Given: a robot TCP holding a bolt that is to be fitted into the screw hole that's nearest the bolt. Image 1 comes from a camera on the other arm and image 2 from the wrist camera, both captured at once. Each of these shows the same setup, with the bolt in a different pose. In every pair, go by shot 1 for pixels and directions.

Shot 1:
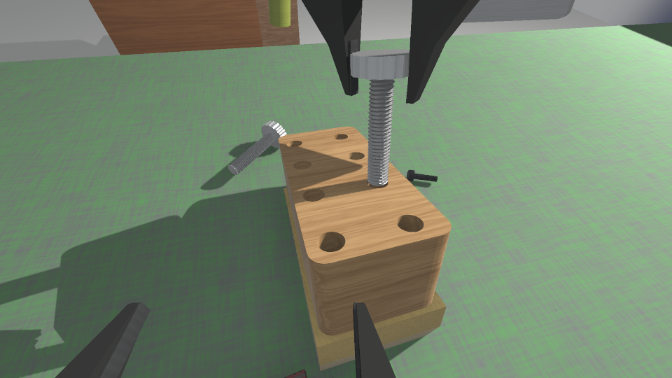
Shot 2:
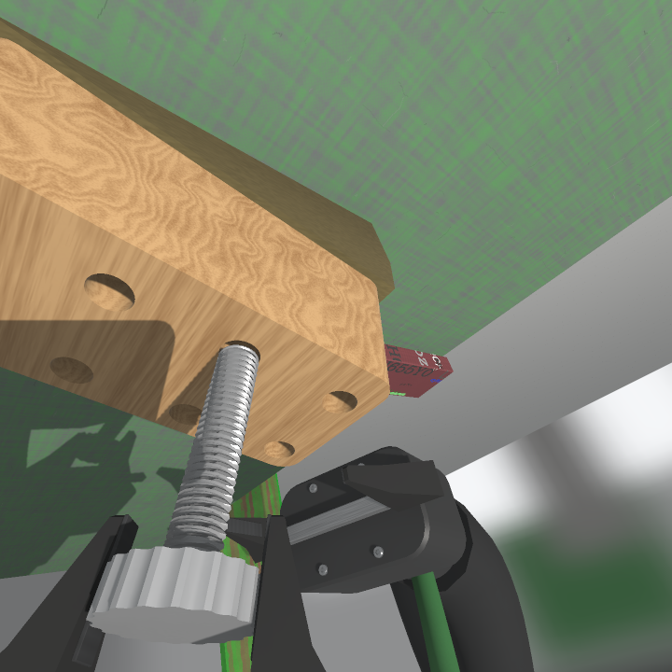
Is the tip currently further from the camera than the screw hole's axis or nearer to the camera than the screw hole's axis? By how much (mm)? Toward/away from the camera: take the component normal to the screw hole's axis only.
0 mm
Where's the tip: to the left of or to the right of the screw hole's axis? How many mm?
0 mm
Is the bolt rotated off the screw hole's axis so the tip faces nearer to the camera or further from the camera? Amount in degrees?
Nearer, 0.1 deg
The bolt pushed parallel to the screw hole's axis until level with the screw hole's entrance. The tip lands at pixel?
(377, 182)

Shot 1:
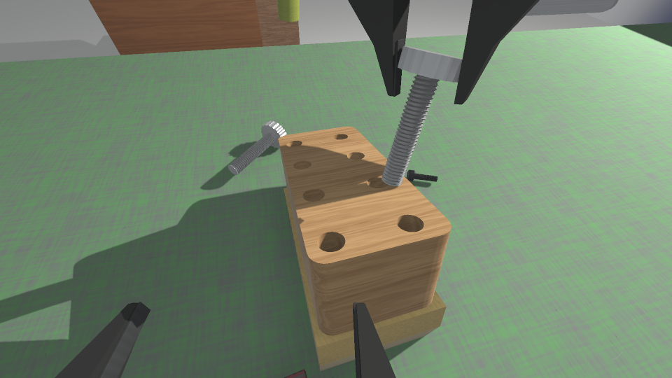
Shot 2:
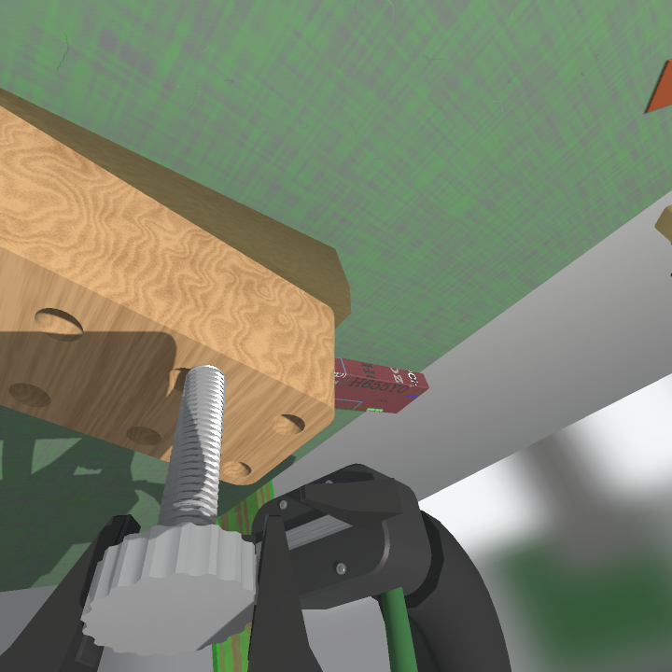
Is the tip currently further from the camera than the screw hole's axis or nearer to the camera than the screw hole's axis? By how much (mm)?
0 mm
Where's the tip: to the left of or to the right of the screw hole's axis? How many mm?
Right, 8 mm
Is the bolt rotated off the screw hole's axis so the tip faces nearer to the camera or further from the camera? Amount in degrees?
Nearer, 3.2 deg
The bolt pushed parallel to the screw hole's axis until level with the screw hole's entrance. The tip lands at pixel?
(390, 183)
